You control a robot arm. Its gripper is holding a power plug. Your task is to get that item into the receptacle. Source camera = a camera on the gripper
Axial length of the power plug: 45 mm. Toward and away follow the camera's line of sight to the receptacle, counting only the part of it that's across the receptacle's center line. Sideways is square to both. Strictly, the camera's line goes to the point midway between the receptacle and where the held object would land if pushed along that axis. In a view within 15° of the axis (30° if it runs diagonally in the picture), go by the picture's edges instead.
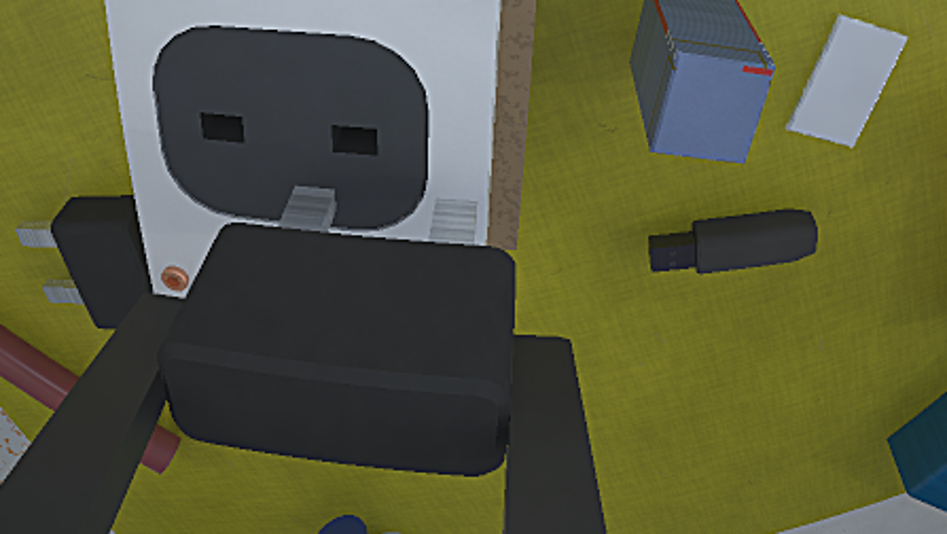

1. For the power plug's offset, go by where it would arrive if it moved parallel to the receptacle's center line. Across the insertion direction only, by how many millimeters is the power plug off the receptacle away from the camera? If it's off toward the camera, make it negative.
+1.3 mm

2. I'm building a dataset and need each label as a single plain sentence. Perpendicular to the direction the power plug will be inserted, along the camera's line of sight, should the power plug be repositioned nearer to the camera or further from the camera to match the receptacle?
It should be repositioned nearer to the camera.

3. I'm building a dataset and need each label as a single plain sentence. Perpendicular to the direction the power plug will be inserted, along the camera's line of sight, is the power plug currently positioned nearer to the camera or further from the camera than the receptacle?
It is positioned further from the camera.

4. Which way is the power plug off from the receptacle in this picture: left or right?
right
